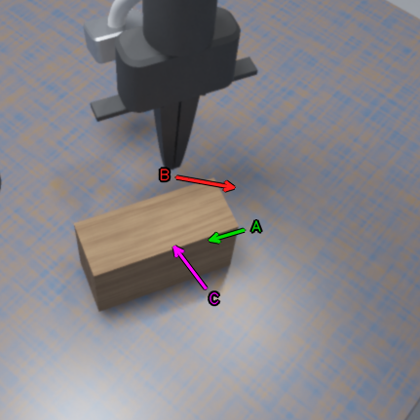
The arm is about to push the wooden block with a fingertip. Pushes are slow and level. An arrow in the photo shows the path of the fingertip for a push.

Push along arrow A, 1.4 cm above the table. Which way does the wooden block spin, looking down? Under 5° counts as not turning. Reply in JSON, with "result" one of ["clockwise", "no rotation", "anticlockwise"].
{"result": "no rotation"}
